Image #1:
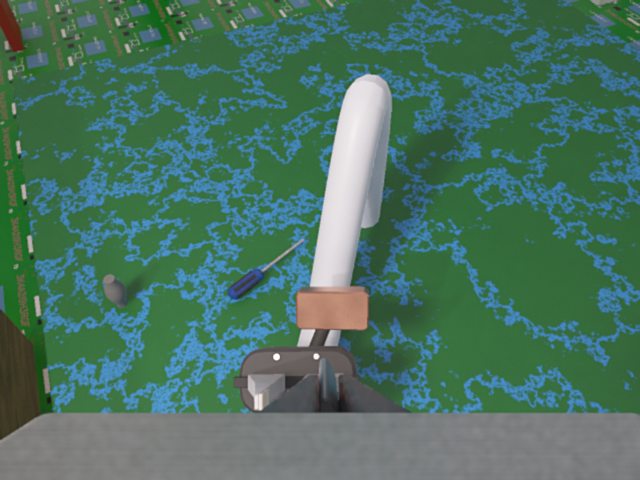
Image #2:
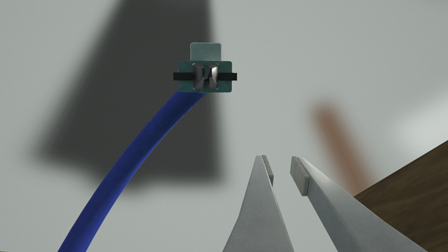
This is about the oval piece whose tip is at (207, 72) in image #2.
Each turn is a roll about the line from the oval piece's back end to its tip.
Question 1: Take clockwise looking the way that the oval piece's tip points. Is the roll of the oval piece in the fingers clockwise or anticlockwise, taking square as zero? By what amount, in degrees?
Anticlockwise, 16°

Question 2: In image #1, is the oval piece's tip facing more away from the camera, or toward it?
Away

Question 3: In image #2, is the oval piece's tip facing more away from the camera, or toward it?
Toward
